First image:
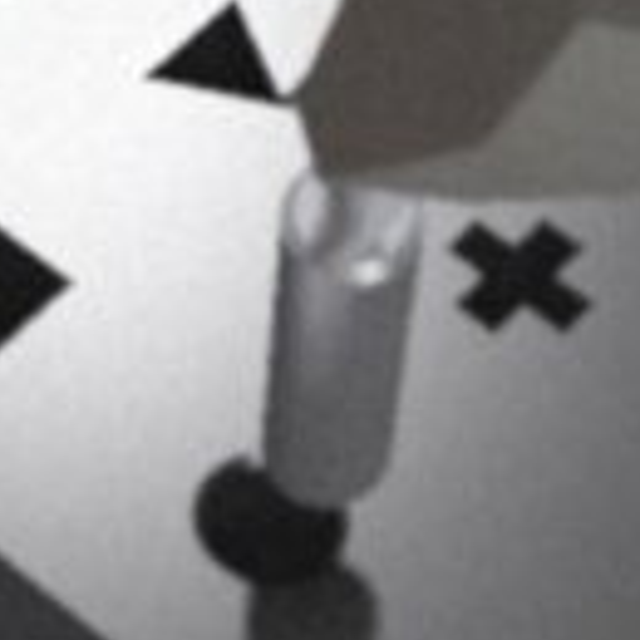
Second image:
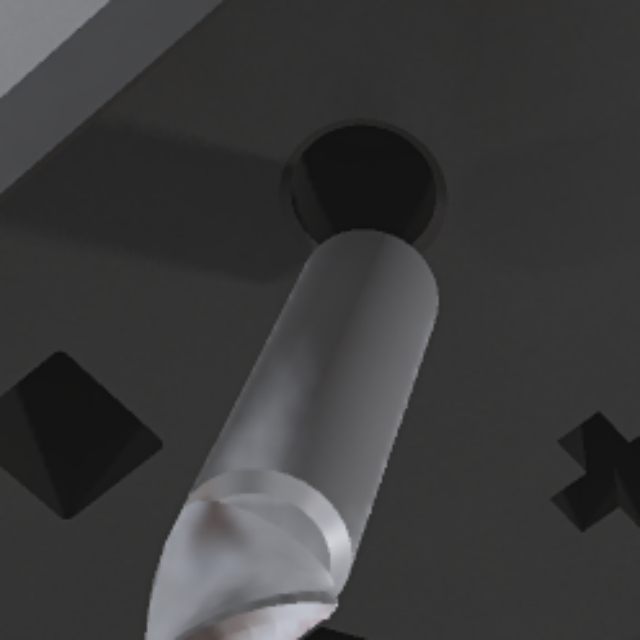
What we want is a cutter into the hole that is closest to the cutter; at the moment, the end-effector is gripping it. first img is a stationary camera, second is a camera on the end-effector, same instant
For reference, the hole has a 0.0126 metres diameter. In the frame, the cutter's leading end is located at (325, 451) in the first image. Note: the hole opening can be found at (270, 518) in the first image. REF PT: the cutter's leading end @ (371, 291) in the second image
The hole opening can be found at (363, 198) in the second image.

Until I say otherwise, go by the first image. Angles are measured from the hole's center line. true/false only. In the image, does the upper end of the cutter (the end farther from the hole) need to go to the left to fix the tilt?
false

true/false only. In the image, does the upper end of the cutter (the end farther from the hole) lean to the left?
true

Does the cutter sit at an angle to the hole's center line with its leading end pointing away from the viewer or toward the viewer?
away

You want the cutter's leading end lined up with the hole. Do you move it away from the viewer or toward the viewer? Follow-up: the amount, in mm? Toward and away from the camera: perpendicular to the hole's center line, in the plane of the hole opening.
toward, 2.1 mm
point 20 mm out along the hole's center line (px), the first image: (294, 396)
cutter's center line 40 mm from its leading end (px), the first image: (348, 247)
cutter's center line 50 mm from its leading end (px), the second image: (248, 583)
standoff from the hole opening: 9.5 mm
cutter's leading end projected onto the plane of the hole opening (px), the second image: (373, 241)
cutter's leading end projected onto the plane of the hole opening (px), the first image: (313, 507)

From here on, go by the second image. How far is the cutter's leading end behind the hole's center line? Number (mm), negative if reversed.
4.0

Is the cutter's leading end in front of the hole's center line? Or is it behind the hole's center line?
behind

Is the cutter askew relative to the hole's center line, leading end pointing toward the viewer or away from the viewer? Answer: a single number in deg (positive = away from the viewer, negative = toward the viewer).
5

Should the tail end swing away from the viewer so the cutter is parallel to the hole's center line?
yes
